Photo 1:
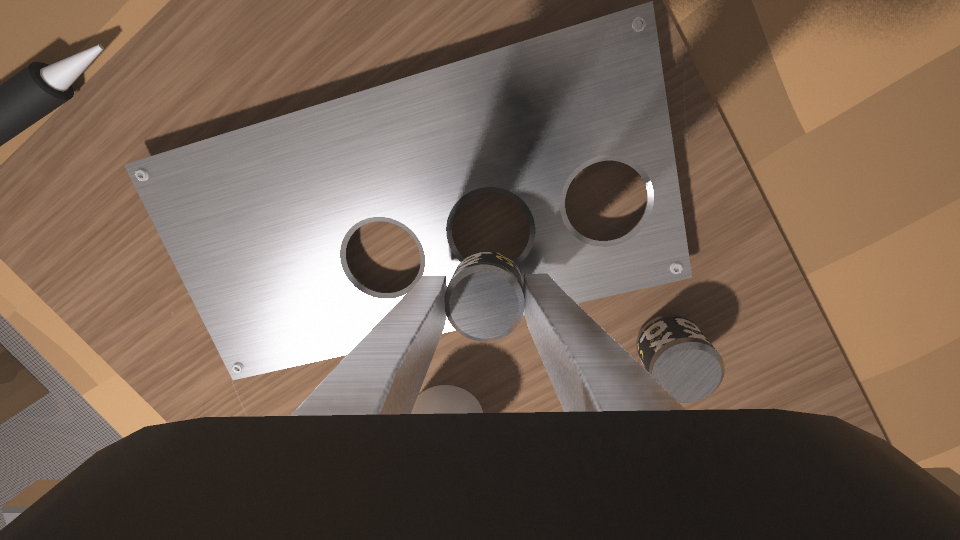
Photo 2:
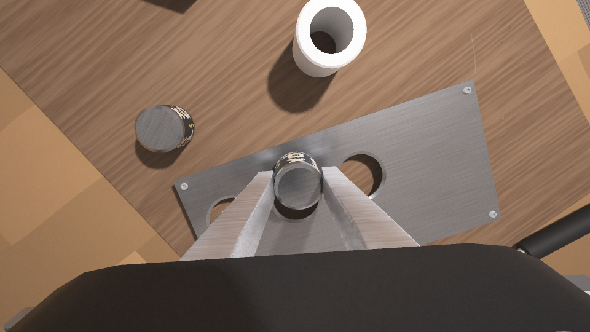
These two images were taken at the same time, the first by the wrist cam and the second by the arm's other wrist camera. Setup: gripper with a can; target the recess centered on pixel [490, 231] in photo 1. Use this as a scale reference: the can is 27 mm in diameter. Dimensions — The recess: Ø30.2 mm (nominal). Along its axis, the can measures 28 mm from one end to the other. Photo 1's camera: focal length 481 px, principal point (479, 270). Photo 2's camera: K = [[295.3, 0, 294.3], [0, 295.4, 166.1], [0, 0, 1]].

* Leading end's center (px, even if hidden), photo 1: (487, 283)
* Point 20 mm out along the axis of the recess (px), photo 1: (488, 246)
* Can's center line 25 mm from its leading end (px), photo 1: (484, 302)
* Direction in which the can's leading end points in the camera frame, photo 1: [0.06, -0.23, 0.97]
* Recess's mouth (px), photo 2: (296, 198)
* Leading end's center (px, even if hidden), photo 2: (296, 171)
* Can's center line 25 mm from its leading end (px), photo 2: (298, 186)
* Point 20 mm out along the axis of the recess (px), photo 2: (298, 208)
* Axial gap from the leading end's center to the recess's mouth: 5 mm
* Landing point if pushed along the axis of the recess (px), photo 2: (295, 170)
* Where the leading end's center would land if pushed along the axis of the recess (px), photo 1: (488, 278)
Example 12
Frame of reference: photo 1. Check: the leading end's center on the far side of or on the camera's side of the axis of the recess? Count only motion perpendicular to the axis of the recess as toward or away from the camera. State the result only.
Far side
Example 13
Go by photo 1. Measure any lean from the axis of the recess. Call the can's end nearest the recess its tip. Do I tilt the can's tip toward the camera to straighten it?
Yes.
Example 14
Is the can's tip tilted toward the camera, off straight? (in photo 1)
No.
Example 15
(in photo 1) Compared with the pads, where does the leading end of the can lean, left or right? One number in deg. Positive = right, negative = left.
3
